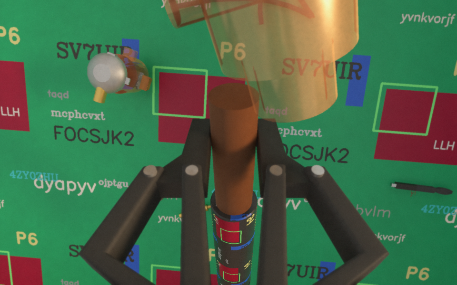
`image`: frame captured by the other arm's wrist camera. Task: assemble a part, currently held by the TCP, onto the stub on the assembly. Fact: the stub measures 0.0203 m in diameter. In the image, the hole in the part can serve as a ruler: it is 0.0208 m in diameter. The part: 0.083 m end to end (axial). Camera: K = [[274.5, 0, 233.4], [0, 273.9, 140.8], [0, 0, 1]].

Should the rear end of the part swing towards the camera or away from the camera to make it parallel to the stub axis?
towards

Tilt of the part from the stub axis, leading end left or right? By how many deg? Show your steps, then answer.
Leading end at (294, 100)
20 mm back along its center line: (283, 39)
If it were straight, that would be at (304, 39)
The difference has a component of 20.3 px left
At about 3.57 px/mm, that's 20.3 / 3.57 = 5.7 mm
Its rear end leans asin(5.7 / 20) = 17° that way, so its leading end points right
Final answer: right, 17 deg

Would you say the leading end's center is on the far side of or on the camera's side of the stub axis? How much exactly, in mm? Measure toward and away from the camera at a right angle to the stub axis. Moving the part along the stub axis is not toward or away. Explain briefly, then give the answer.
Leading end at (294, 100), stub at (233, 95)
Gap along the axis ≈ 8.8 mm
Pushed straight on, it lands at (290, 121)
Its miss has a component of 22.2 px towards the camera
Scale that way ≈ 1.51 px/mm
Offset = 22.2 / 1.51 = 14.7 mm
Final answer: camera's side, 14.7 mm

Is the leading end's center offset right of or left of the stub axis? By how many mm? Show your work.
Leading end at (294, 100), stub at (233, 95)
Gap along the axis ≈ 8.8 mm
Pushed straight on, it lands at (290, 121)
Its miss has a component of 58.2 px right
Scale that way ≈ 2.7 px/mm
Offset = 58.2 / 2.7 = 21.6 mm
Final answer: right, 21.6 mm

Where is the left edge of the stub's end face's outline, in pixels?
(208, 93)

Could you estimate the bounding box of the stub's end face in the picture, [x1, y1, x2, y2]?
[208, 82, 259, 109]

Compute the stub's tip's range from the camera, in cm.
11.0 cm

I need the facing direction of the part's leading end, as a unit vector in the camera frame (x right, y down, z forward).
[0.27, 0.79, 0.55]
